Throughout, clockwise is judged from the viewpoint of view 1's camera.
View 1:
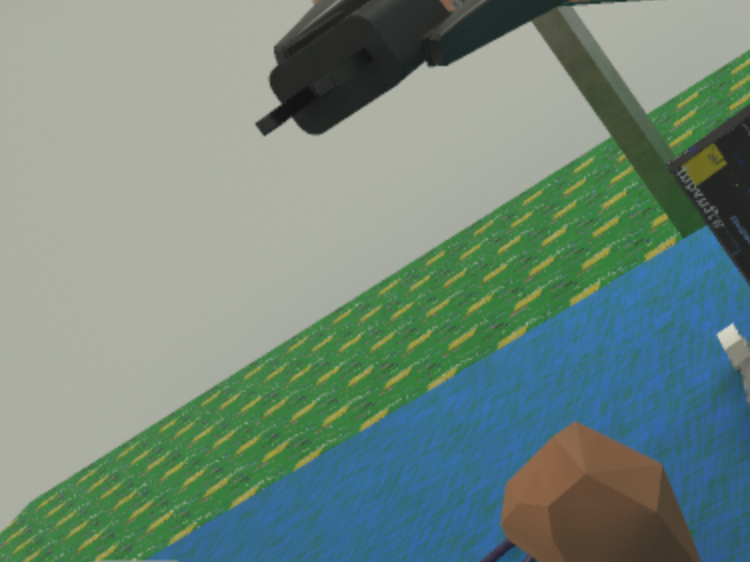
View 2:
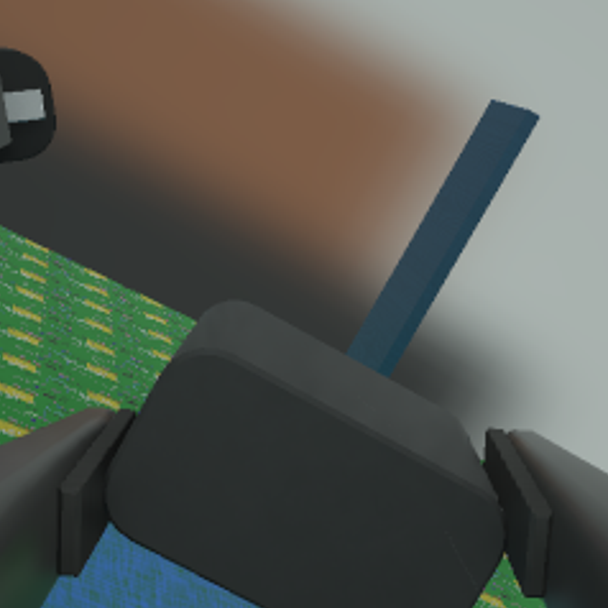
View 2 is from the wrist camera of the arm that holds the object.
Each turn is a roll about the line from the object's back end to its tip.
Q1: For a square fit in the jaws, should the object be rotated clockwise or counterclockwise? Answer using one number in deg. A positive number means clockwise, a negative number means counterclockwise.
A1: 26
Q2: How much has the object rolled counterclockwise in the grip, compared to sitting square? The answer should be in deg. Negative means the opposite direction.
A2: 26
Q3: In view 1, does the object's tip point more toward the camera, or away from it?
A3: toward
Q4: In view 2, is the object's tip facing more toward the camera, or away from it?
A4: away
